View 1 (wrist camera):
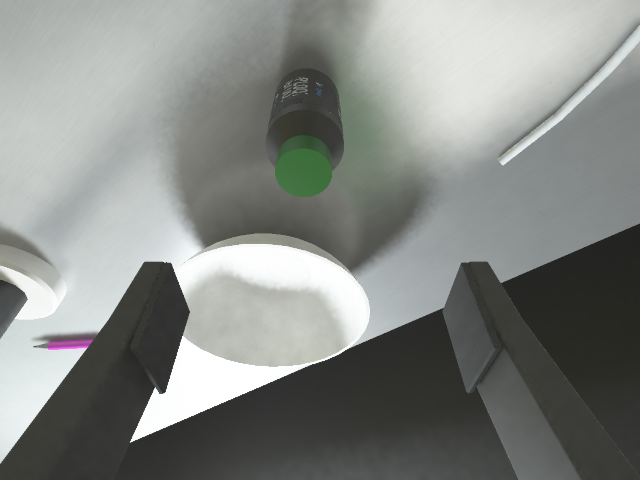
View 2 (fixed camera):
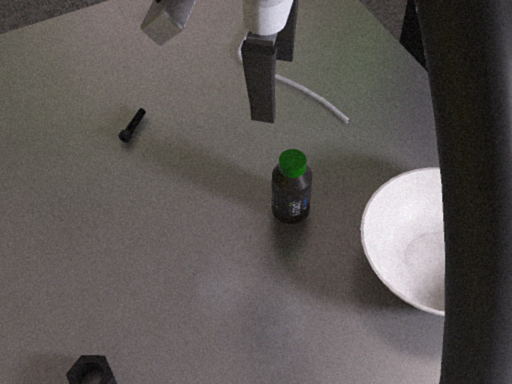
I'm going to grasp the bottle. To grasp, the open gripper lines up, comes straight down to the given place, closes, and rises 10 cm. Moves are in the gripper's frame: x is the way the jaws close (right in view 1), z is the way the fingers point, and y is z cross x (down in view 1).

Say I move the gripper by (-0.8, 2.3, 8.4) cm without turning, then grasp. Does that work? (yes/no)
no

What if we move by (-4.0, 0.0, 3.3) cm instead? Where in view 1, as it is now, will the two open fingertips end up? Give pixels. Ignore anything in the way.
(86, 212) and (305, 212)

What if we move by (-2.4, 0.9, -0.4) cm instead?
(98, 321) and (360, 321)

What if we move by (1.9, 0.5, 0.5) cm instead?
(255, 286) and (505, 286)

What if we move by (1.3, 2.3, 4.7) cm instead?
(259, 234) and (439, 234)
